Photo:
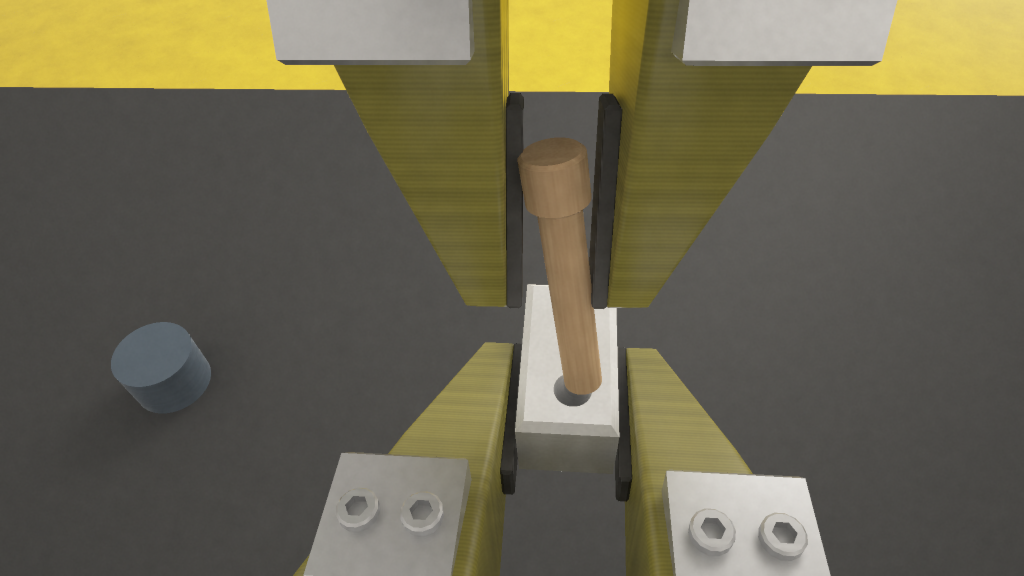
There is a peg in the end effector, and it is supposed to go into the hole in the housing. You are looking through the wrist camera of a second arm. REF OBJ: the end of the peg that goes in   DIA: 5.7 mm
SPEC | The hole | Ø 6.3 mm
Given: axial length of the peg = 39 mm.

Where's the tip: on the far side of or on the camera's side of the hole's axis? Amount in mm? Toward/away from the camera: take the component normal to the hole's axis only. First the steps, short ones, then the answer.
Tip at (583, 382), hole at (572, 389)
Gap along the axis ≈ 6.0 mm
Pushed straight in, it lands at (582, 401)
Its miss has a component of 11.3 px towards the camera
Scale that way ≈ 5.52 px/mm
Offset = 11.3 / 5.52 = 2.0 mm
So: camera's side, 2.0 mm
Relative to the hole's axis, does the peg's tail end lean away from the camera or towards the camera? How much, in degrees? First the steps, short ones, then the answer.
If it were straight, the peg would be seen about 30° from end-on
It's seen about 44° from end-on
Its tail end leans 44 - 30 = 14° away from the camera, so its tip points towards the camera
So: away, 14 deg
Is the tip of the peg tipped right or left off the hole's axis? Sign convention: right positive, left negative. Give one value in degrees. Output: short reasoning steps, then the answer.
Tip at (583, 382)
30 mm back along its center line: (560, 214)
If it were straight, that would be at (592, 252)
The difference has a component of 34.6 px left
At about 8.34 px/mm, that's 34.6 / 8.34 = 4.1 mm
Its tail end leans asin(4.1 / 30) = 8° that way, so its tip points right
So: 8
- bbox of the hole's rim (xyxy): [553, 372, 592, 406]
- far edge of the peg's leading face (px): (584, 369)
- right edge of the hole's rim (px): (592, 390)
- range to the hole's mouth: 10.7 cm
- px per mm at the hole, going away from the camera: 5.4
